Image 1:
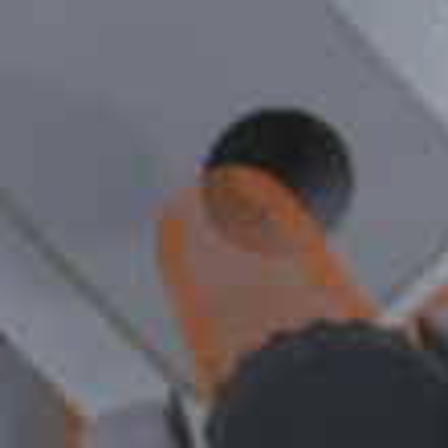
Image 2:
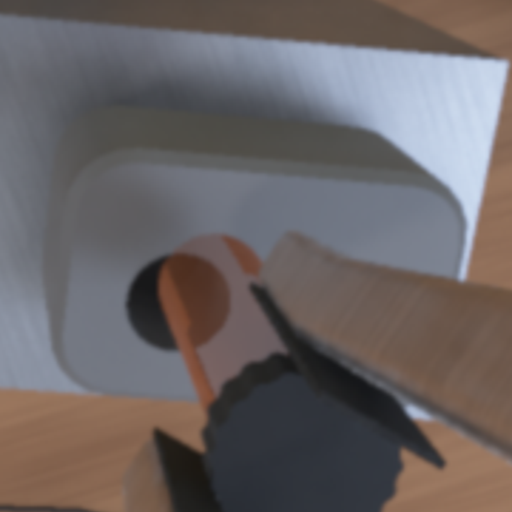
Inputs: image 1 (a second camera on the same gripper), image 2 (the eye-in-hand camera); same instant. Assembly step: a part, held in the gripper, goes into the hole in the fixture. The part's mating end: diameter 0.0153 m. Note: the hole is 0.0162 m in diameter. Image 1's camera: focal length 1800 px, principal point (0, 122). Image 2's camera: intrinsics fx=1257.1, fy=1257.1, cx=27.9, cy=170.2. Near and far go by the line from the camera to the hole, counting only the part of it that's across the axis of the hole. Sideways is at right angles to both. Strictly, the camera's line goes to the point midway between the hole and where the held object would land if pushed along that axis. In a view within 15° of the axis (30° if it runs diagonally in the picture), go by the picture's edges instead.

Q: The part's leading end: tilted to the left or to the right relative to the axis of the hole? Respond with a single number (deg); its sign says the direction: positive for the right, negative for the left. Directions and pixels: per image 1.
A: 1.5
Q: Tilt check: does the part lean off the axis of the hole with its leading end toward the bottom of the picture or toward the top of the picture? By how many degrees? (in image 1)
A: up, 3.3°
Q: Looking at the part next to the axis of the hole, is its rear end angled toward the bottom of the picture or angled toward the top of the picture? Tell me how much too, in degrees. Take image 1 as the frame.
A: down, 3.3°
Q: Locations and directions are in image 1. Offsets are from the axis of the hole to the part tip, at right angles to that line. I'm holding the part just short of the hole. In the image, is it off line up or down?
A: down
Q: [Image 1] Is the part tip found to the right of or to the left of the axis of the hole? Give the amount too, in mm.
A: left, 7.0 mm
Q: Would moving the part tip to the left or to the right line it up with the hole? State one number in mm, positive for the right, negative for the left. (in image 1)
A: 7.0
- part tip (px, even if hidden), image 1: (228, 239)
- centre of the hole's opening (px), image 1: (277, 182)
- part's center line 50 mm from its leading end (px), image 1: (327, 431)
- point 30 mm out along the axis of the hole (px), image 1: (344, 247)
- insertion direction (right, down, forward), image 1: [-0.04, -0.16, 0.99]
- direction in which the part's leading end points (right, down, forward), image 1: [-0.02, -0.21, 0.98]
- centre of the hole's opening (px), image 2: (178, 303)
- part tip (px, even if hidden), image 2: (211, 283)
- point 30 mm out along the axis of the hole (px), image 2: (213, 389)
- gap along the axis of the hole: 10.8 mm
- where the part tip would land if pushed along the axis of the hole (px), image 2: (199, 257)
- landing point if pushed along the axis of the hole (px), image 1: (211, 216)
